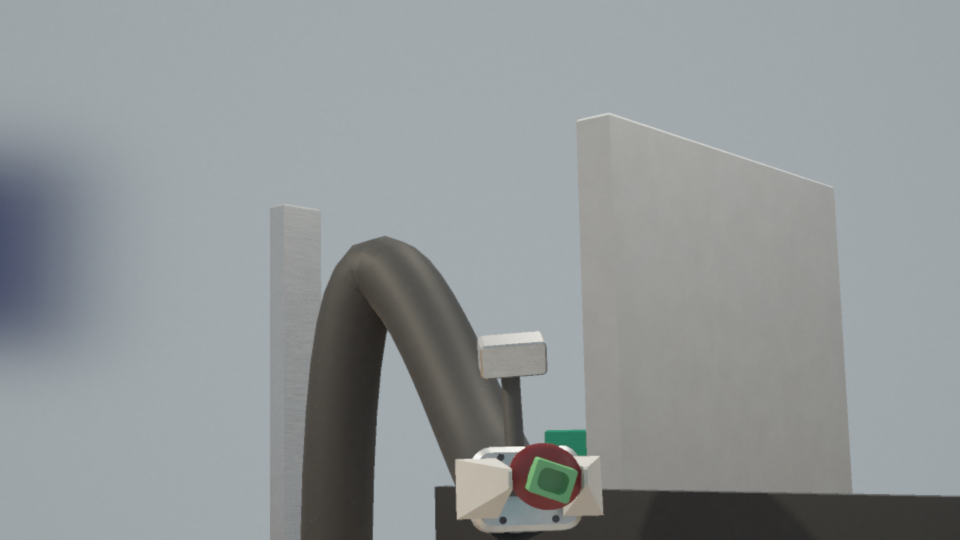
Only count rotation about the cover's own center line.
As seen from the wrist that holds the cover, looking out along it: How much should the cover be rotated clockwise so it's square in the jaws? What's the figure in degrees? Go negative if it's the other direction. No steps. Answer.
19
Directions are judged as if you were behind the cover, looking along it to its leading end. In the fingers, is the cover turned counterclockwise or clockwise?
counterclockwise
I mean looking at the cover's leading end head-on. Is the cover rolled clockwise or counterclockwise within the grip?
clockwise
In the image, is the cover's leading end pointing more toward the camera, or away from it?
toward
